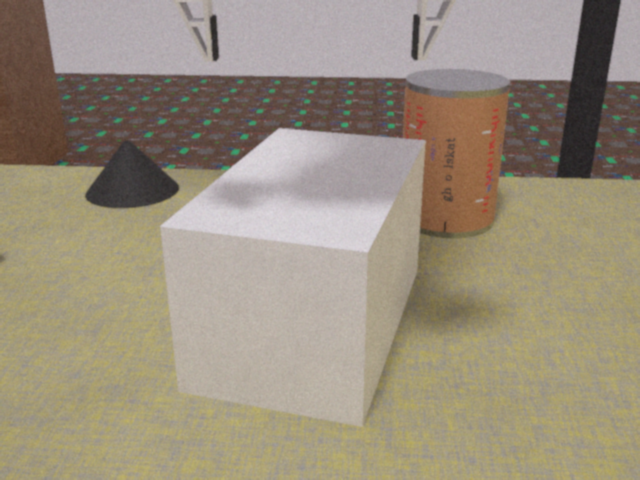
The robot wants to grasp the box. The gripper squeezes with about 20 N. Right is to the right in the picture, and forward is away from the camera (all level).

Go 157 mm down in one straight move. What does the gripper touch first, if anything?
The box
